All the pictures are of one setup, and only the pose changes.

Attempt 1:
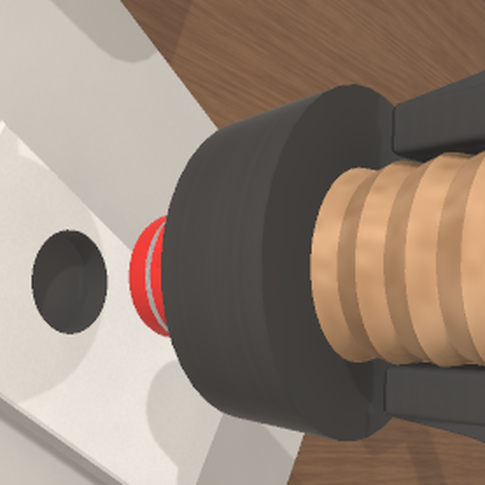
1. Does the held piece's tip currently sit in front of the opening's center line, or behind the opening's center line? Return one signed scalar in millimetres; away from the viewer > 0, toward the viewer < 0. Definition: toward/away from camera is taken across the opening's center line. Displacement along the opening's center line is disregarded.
0.0
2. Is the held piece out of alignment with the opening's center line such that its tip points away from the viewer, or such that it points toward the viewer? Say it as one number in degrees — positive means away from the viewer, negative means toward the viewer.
0.0
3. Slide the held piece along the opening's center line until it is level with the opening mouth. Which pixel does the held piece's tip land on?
(71, 282)

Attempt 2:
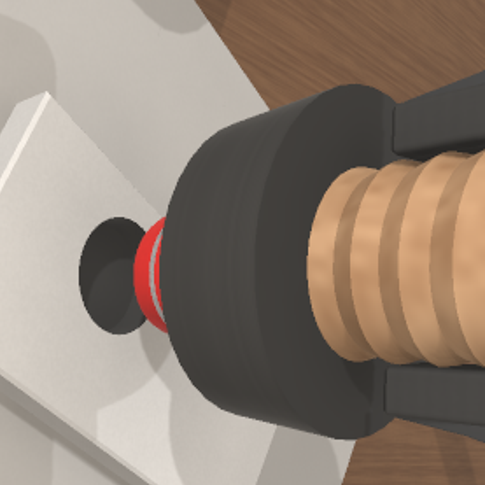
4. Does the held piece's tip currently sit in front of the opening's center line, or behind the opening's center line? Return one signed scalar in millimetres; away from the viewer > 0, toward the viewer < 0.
4.8
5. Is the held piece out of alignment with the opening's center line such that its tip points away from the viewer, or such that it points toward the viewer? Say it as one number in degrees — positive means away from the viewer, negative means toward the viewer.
2.5
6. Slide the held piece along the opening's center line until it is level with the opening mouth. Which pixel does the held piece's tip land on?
(138, 277)

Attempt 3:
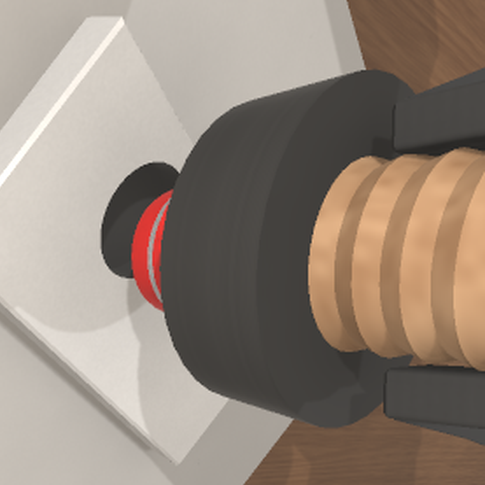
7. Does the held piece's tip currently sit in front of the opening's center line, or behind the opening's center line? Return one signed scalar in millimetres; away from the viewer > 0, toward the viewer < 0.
0.6
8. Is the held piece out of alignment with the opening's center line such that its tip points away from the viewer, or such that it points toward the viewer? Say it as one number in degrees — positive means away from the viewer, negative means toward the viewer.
2.8
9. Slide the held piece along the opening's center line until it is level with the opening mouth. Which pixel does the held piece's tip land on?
(139, 240)

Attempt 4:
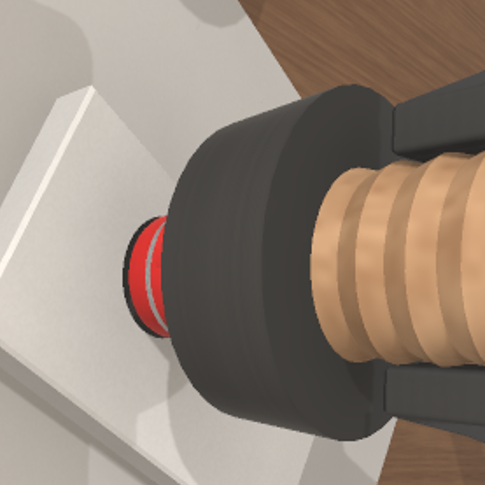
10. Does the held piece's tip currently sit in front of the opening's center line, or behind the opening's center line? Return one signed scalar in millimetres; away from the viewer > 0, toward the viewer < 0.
0.0
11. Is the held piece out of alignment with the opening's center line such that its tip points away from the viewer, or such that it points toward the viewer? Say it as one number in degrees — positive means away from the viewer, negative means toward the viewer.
0.0
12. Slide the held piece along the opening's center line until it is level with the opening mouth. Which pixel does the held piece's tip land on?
(164, 277)

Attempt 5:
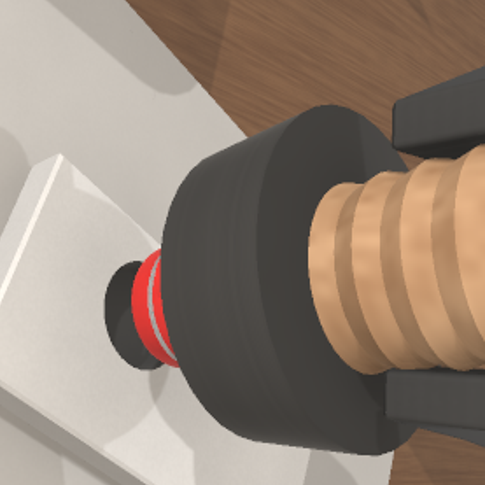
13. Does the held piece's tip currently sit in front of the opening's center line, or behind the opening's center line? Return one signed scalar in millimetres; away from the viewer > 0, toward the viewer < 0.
-5.6
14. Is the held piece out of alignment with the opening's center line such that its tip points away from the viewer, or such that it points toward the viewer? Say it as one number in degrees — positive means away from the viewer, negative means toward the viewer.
0.1
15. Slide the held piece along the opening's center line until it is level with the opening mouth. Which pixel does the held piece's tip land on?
(123, 315)

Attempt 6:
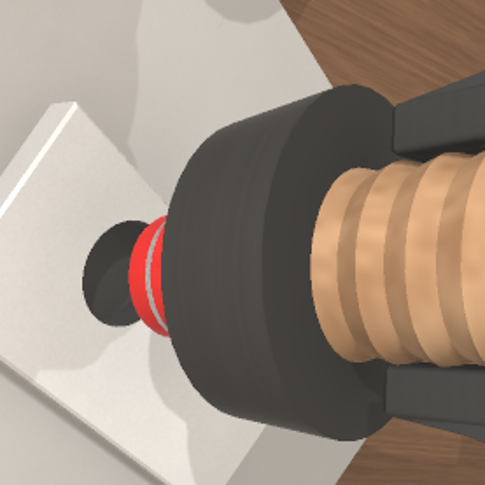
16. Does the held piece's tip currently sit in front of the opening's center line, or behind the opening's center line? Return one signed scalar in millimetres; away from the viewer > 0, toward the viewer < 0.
-4.5
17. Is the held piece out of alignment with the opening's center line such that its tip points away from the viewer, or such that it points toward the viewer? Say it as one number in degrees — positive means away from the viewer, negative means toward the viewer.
-6.6
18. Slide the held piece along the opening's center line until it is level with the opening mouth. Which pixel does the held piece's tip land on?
(112, 263)

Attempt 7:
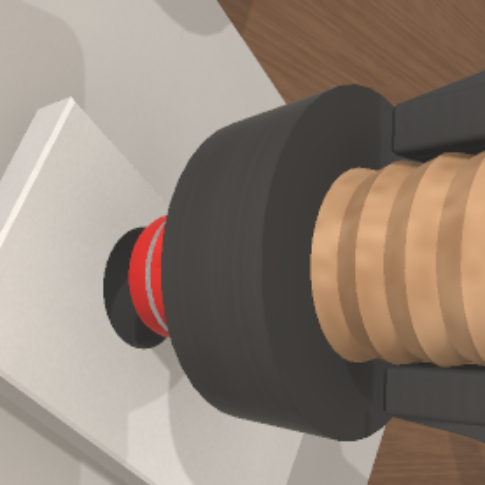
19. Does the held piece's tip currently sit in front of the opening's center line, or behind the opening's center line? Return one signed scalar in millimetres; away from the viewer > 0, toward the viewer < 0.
3.0
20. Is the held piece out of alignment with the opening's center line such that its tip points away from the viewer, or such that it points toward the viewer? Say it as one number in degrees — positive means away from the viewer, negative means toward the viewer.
0.0
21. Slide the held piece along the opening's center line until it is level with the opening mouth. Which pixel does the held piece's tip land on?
(156, 277)

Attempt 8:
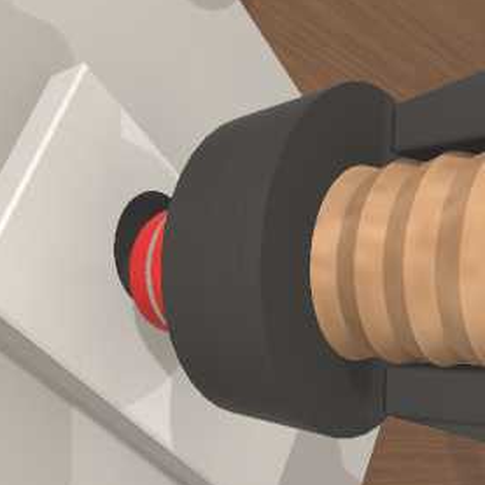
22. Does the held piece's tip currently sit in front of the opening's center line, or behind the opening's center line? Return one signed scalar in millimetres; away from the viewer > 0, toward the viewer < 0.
-2.2
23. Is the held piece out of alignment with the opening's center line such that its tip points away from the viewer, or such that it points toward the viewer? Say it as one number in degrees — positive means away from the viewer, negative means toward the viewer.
0.1
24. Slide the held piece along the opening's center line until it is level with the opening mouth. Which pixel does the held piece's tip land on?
(148, 273)
